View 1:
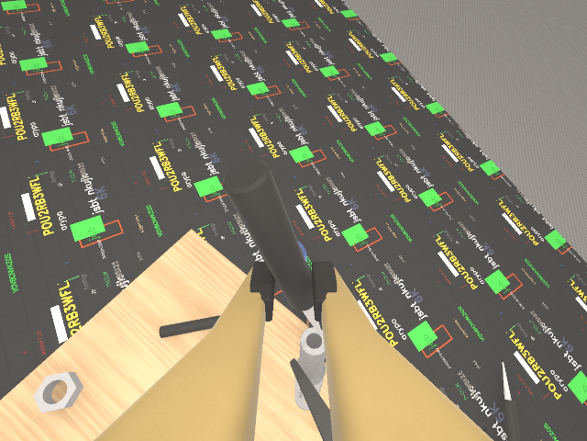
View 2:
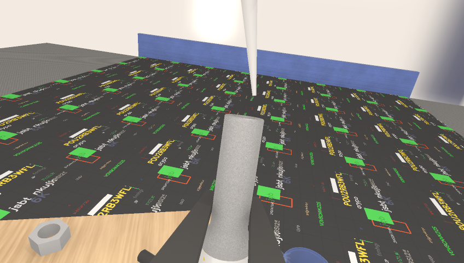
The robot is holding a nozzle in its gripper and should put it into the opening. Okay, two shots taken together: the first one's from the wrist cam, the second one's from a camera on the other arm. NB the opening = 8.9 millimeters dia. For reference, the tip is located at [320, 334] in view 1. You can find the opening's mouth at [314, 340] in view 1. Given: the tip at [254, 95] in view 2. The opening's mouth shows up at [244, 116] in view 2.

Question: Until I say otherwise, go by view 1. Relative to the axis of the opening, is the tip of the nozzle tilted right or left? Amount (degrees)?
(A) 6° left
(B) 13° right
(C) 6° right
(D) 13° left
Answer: B
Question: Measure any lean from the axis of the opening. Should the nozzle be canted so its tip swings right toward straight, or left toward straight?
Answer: Left
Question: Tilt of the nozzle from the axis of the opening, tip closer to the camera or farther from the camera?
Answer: Farther
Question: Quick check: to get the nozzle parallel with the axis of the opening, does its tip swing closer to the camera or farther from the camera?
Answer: Closer
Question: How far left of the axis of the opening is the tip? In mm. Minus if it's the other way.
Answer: -3.0
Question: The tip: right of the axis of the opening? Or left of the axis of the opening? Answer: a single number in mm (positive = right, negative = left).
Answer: 3.0
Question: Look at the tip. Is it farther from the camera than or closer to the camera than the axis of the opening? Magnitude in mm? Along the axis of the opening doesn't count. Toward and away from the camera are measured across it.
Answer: 0.8 mm farther
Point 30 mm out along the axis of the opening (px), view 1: [317, 318]
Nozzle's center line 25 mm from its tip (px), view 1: [311, 315]
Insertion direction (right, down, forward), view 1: [0.00, 0.66, 0.75]
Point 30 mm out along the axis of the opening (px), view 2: [255, 39]
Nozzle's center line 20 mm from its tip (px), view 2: [251, 44]
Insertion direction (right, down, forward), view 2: [-0.14, 0.98, 0.12]
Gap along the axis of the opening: 8.7 mm
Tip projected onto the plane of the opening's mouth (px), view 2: [251, 118]
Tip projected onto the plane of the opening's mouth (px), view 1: [319, 340]
